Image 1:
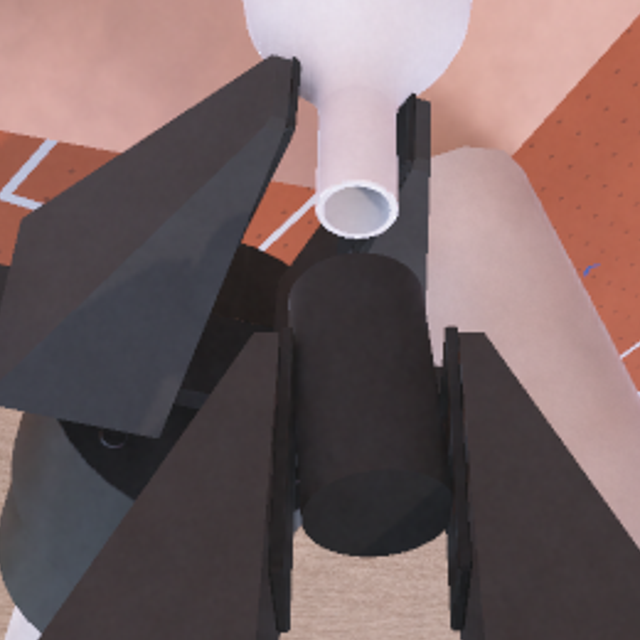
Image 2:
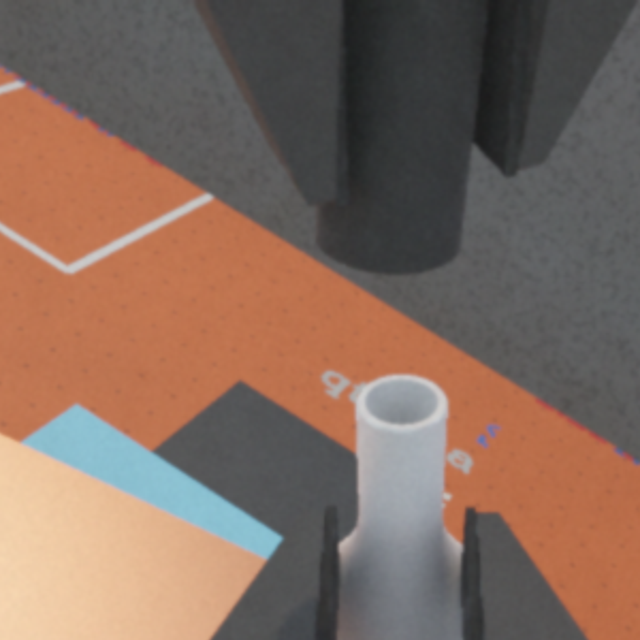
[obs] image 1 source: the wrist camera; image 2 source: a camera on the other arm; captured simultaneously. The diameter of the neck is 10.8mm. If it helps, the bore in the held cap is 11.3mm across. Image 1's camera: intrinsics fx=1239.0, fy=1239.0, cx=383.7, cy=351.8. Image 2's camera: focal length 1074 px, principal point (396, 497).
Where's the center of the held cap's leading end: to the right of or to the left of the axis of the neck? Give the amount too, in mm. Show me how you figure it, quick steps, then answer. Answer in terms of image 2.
Leading end at (388, 241), neck at (401, 401)
Gap along the axis ≈ 19.0 mm
Pushed straight on, it lands at (388, 381)
Its miss has a component of 13.1 px to the left
Scale that way ≈ 8.28 px/mm
Offset = 13.1 / 8.28 = 1.6 mm
Final answer: Left, 1.6 mm
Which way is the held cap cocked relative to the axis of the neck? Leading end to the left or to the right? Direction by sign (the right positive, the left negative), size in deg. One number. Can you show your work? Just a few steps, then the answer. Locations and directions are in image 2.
Leading end at (388, 241)
20 mm back along its center line: (400, 53)
If it were straight, that would be at (387, 58)
The difference has a component of 12.5 px to the right
At about 10.23 px/mm, that's 12.5 / 10.23 = 1.2 mm
Its rear end leans asin(1.2 / 20) = 3° that way, so its leading end points to the left
Final answer: -3
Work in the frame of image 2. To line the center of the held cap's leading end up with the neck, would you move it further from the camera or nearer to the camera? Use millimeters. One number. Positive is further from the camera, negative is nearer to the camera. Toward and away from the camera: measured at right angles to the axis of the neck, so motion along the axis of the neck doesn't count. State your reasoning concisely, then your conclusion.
Image 2: leading end at (388, 241), neck at (401, 401)
Image 1: leading end at (355, 299), neck at (356, 210)
Let g be the gap along the axis, d the offset away from image 2's camera, and s the offset to the right in image 2
s ≈ -1.6 mm
In image 2 it looks 17.5 mm out along the axis: 0.79 g + 0.62 d = 17.5
In image 1 it looks 10.4 mm out along the axis: 0.71 g - 0.66 d + 0.24 s = 10.4
Solving: g = 19.0 mm, d = 4.1 mm
Final answer: -4.1
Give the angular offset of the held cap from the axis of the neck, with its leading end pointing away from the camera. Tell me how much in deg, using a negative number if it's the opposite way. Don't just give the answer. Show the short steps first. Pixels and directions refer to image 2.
Leading end at (388, 241)
20 mm back along its center line: (400, 53)
If it were straight, that would be at (387, 58)
The difference has a component of 5.7 px further from the camera
At about 3.95 px/mm, that's 5.7 / 3.95 = 1.4 mm
Its rear end leans asin(1.4 / 20) = 4° that way, so its leading end points nearer to the camera
Final answer: -4
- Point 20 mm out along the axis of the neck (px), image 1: (356, 328)
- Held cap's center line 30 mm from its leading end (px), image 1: (378, 509)
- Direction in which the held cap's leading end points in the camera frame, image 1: [-0.09, -0.75, 0.65]
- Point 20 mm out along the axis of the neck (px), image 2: (402, 253)
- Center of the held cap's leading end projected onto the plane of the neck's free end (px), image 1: (356, 186)
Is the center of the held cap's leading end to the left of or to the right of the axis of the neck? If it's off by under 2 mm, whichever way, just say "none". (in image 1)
none
